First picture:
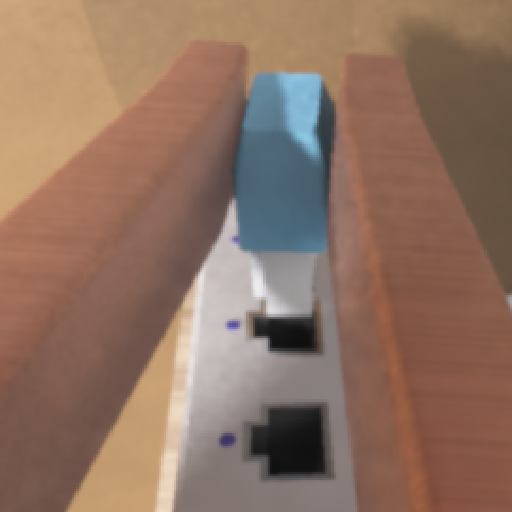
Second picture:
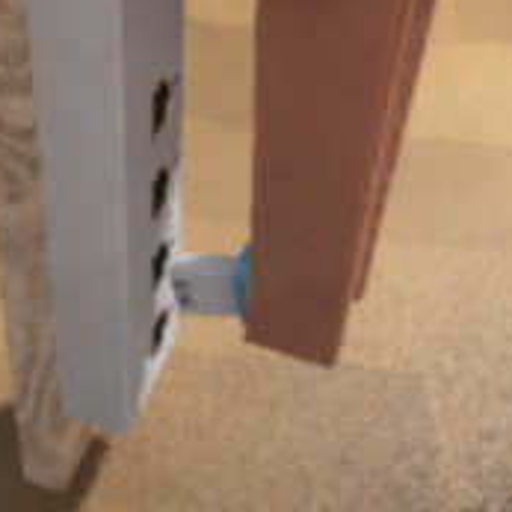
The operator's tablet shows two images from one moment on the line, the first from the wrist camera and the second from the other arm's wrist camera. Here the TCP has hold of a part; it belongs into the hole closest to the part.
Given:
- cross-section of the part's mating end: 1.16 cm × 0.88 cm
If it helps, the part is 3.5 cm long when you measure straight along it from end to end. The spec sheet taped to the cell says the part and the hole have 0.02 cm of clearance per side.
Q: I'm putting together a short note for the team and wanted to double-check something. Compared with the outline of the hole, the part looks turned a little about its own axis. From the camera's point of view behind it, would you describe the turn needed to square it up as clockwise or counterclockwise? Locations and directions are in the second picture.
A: Counterclockwise
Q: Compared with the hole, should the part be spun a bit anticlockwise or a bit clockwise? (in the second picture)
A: anticlockwise
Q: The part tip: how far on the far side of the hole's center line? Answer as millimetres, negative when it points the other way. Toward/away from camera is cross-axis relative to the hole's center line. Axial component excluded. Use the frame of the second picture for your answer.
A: 3
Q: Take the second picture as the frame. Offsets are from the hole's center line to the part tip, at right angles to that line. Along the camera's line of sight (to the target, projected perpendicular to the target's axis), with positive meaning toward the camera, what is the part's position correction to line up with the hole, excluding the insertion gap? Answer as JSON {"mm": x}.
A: {"mm": 3}
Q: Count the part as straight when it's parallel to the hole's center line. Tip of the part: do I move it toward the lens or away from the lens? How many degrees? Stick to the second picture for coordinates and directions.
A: Toward the lens, 9°
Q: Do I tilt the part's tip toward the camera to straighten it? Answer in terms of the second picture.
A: Yes.
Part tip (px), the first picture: (293, 284)
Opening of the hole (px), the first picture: (291, 325)
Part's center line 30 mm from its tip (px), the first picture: (285, 131)
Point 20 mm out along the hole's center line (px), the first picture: (300, 203)
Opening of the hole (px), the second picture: (158, 267)
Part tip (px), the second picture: (177, 284)
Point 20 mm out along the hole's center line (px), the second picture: (246, 294)
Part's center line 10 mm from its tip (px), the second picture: (221, 285)
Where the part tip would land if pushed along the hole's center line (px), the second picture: (158, 278)
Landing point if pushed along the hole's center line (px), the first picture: (291, 311)
